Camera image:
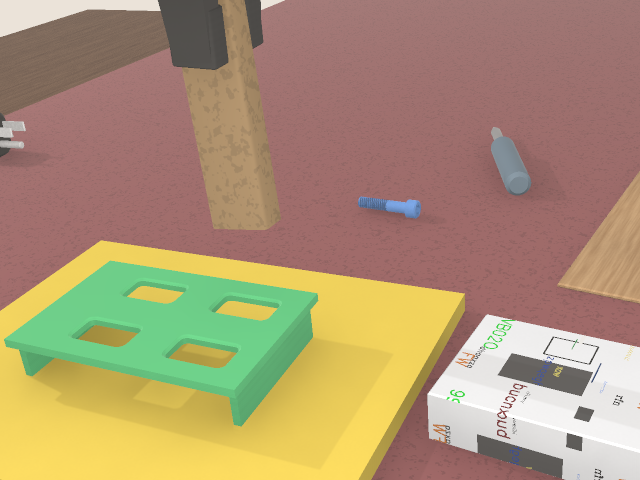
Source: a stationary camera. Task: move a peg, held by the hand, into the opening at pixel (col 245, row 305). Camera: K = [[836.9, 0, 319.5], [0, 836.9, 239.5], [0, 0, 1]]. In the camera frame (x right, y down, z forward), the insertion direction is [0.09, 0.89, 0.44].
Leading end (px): (247, 223)
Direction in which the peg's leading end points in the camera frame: [0.14, 0.93, 0.35]
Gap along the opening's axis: 29.1 mm
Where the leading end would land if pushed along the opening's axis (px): (256, 290)
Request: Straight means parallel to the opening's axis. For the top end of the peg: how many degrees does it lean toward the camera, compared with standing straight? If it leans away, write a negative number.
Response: -6°
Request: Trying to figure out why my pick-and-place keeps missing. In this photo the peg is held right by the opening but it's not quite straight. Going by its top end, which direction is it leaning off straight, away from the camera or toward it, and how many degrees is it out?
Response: Away from the camera, 6°
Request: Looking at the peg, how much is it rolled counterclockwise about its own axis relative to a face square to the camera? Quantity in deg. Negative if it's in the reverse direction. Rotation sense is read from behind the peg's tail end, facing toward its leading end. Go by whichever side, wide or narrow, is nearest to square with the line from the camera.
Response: -33
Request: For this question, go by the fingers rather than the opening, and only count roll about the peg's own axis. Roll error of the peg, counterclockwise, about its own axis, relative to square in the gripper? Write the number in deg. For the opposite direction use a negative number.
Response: 2
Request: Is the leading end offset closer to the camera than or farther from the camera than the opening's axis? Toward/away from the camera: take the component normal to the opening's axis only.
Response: Farther
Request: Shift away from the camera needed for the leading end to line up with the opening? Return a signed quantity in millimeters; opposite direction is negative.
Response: -10.3
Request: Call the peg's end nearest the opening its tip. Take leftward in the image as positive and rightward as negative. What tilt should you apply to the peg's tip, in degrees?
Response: 2°
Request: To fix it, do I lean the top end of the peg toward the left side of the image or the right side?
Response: Right side
